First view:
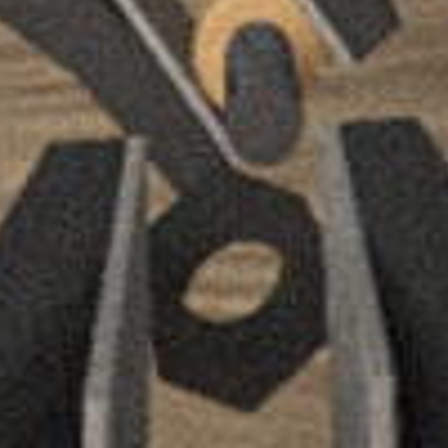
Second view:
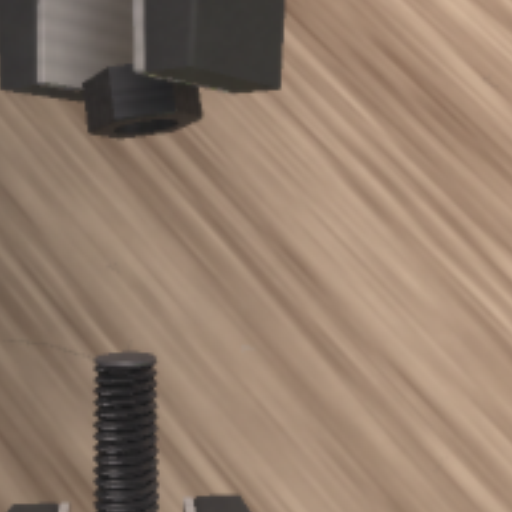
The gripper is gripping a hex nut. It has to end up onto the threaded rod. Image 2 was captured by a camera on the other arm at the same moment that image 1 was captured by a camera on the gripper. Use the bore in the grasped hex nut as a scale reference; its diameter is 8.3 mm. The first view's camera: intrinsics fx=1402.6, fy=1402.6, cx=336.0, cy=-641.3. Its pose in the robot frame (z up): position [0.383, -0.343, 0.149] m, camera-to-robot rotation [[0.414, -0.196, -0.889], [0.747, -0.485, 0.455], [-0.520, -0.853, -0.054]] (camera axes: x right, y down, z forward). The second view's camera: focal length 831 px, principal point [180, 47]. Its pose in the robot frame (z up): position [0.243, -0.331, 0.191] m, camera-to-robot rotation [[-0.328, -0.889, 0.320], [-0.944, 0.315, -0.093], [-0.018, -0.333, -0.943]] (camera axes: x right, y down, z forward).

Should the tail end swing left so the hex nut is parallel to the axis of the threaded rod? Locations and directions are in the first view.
yes
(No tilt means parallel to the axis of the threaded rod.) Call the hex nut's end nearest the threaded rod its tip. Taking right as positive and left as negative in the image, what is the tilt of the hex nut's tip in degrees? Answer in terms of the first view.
-8.5°
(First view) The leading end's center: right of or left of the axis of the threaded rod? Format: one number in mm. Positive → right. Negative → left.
-3.7
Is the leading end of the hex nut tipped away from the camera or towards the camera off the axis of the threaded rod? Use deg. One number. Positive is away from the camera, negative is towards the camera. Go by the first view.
-1.3
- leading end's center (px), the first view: [227, 261]
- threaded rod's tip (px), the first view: [264, 125]
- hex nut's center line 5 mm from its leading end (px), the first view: [238, 293]
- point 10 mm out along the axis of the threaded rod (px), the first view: [267, 167]
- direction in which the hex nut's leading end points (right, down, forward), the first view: [-0.23, 0.15, 0.96]
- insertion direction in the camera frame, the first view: [-0.08, 0.16, 0.98]
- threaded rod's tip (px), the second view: [125, 357]
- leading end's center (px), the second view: [146, 127]
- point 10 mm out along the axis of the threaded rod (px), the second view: [124, 273]
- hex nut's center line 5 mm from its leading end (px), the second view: [141, 89]
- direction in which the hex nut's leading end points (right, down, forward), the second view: [0.14, 0.95, -0.27]
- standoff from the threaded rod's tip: 28.1 mm
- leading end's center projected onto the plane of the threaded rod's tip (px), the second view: [149, 359]
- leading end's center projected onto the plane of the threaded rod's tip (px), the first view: [226, 126]
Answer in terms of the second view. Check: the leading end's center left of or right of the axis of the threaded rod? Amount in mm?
right, 2.9 mm
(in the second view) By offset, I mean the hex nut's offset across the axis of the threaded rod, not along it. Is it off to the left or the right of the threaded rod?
right
